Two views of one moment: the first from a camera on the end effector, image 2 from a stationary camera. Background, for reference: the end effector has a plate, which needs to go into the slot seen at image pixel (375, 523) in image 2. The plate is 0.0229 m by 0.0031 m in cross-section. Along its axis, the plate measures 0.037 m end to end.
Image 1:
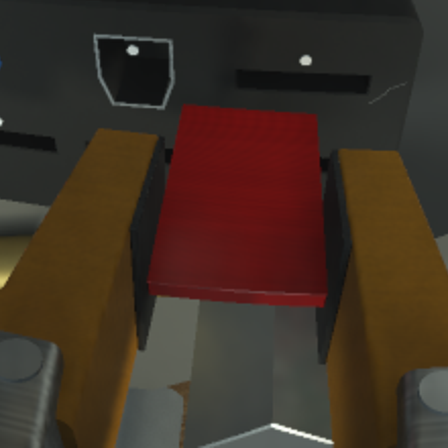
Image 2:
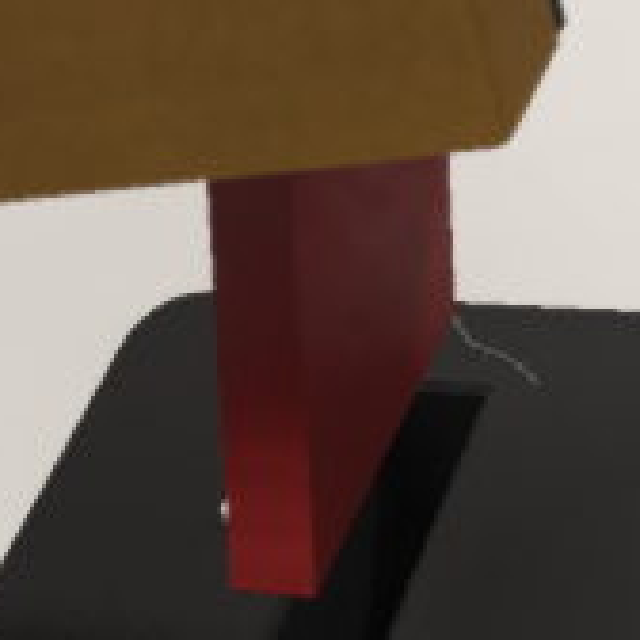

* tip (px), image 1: [249, 115]
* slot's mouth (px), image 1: [303, 83]
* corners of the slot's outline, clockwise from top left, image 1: [237, 70], [370, 76], [367, 94], [237, 89]
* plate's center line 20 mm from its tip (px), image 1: [243, 201]
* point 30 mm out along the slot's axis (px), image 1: [308, 206]
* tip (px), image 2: [349, 448]
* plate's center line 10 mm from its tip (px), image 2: [336, 205]
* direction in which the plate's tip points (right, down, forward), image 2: [0.05, 0.95, 0.31]
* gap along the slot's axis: 8.3 mm
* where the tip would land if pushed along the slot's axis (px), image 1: [251, 86]
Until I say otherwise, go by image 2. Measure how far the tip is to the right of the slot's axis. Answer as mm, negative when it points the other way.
-0.8
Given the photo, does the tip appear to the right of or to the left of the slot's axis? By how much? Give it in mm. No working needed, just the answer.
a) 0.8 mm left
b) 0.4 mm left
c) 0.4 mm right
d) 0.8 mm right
a
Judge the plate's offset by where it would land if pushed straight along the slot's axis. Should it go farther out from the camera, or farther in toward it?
Farther out from the camera, 9.5 mm.
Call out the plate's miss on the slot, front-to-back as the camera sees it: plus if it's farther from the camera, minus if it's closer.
-9.5 mm
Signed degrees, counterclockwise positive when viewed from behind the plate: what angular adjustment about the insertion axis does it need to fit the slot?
+1.5
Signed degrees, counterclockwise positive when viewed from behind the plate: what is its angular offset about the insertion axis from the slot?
-1.5
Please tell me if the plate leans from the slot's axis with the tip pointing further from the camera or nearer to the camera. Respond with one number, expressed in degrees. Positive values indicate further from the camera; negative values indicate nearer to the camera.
0.0
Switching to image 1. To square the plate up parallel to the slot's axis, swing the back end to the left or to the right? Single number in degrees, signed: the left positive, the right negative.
0.0
